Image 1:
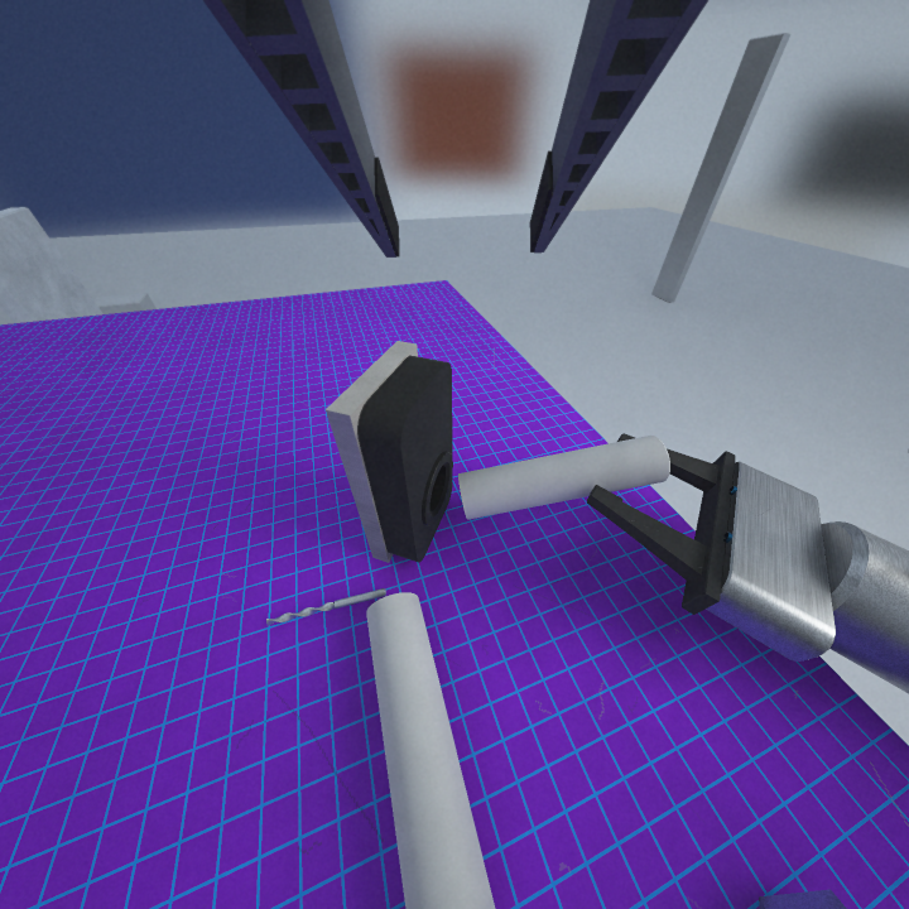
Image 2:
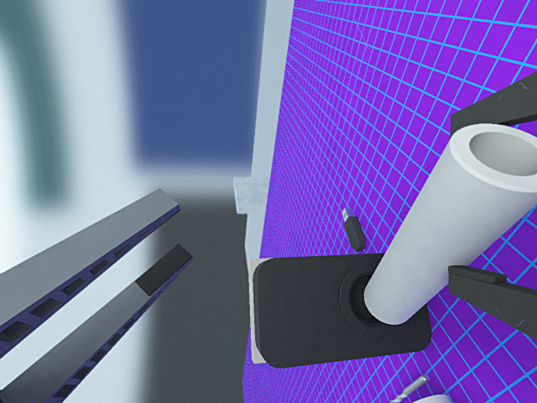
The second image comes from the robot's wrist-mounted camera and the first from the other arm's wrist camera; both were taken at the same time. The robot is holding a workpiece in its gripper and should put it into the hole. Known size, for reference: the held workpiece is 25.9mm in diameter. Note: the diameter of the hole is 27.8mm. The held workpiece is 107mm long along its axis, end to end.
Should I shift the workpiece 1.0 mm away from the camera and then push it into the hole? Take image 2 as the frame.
Not yet. That move goes the wrong way. Swing the workpiece's back end 22° down in the image and 16° away from the camera, pivoting on its tip. Move the workpiece 1.0 mm toward the camera. Then push it straight in.
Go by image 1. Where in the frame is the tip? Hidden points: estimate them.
[462, 496]
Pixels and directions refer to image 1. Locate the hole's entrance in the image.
[440, 489]
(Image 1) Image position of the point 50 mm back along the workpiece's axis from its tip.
[552, 479]
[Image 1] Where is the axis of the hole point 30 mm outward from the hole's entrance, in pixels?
[492, 503]
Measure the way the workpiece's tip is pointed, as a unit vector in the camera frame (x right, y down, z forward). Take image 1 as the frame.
[-0.98, 0.20, 0.05]
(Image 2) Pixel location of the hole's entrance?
[373, 298]
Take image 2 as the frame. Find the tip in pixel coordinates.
[388, 300]
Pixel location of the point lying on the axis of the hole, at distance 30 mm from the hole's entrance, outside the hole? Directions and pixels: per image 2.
[406, 302]
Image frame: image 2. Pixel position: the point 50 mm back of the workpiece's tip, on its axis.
[422, 257]
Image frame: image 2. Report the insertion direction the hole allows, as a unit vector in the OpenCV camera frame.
[-0.19, 0.26, 0.95]
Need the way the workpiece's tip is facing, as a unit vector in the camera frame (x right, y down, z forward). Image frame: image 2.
[0.04, 0.63, 0.78]
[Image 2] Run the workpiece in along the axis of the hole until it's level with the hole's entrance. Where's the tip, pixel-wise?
[375, 298]
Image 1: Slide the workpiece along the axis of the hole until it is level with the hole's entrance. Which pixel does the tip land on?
[440, 490]
